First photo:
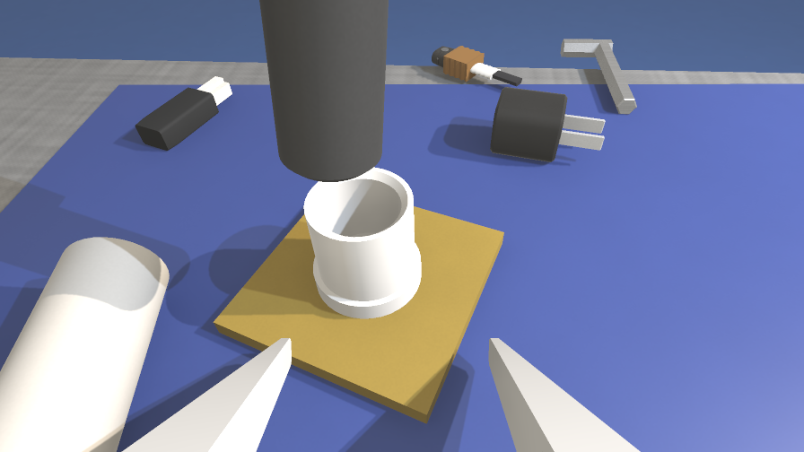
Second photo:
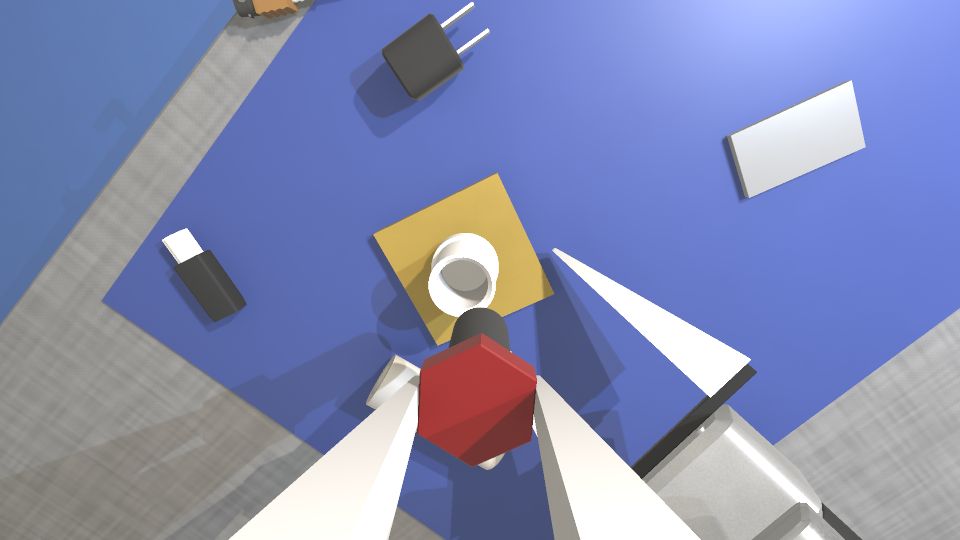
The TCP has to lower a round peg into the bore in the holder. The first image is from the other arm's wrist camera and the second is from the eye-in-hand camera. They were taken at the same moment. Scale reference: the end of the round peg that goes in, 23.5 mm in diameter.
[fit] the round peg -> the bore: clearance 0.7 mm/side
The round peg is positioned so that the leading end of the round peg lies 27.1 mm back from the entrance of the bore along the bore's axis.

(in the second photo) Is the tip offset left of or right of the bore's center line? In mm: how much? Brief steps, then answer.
Tip at x=480, y=332, bore at x=462, y=286
Gap along the axis ≈ 27.1 mm
Pushed straight in, it lands at x=481, y=307
Its miss has a component of 21.5 px right
Scale that way ≈ 2.08 px/mm
Offset = 21.5 / 2.08 = 10.3 mm
Final answer: right, 10.3 mm
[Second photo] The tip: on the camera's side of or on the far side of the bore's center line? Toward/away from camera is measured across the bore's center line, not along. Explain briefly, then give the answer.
The second photo: tip at x=480, y=332, bore at x=462, y=286
The first photo: tip at x=331, y=157, bore at x=358, y=201
Let g be the gap along the axis, d the offset away from the second photo's camera, and s the offset to the right in the second photo
s ≈ 10.4 mm
In the second photo it looks 18.2 mm out along the axis: 0.35 g + 0.94 d - 0.06 s = 18.2
In the first photo it looks 10.9 mm out along the axis: 0.74 g - 0.28 d - 0.61 s = 10.9
Solving: g = 27.1 mm, d = 9.9 mm
Final answer: far side
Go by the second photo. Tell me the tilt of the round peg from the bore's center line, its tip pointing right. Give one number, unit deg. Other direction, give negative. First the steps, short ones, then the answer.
Tip at x=480, y=332
50 mm back along its center line: x=477, y=383
If it were straight, that would be at x=477, y=401
The difference has a component of 1.9 px left
At about 3.12 px/mm, that's 1.9 / 3.12 = 0.6 mm
Its tail end leans asin(0.6 / 50) = 1° that way, so its tip points right
Final answer: 1
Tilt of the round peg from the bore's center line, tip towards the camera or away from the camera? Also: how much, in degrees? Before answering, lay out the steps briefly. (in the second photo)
If it were straight, the round peg would be seen about 26° from end-on
It's seen about 19° from end-on
Its tail end leans 26 - 19 = 7° towards the camera, so its tip points away from the camera
Final answer: away, 7°
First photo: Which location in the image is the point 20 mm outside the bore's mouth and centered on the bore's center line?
x=351, y=145
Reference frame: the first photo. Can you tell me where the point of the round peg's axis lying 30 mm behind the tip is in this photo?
x=326, y=24
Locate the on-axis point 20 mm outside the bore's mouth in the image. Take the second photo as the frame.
x=459, y=302
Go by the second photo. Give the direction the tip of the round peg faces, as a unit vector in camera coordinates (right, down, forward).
[0.00, -0.18, 0.98]
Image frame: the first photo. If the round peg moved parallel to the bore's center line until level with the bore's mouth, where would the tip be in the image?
x=345, y=237
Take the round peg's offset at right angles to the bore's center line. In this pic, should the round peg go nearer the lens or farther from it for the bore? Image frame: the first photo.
Farther
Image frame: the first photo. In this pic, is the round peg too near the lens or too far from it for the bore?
Too near
